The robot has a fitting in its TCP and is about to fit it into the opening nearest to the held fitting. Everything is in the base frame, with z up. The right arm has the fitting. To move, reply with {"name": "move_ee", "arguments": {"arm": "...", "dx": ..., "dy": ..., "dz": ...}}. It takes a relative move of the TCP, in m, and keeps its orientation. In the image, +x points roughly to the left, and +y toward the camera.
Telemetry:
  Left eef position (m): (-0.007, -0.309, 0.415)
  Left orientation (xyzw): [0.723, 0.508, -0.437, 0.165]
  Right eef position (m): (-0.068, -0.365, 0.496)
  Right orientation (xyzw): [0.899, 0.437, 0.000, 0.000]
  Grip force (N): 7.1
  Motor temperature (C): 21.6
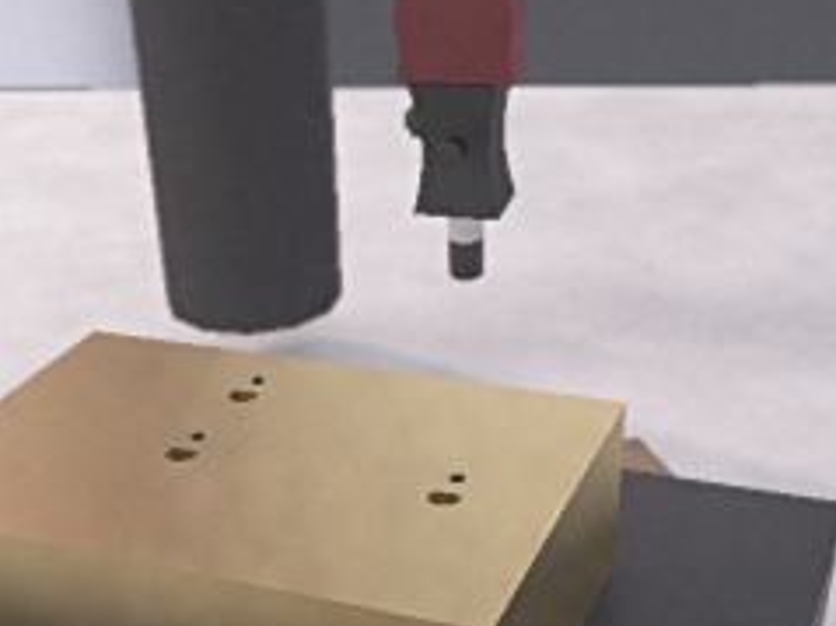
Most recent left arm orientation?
[0.723, 0.508, -0.437, 0.165]
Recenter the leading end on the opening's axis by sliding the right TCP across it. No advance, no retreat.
{"name": "move_ee", "arguments": {"arm": "right", "dx": 0.003, "dy": -0.001, "dz": 0.000}}
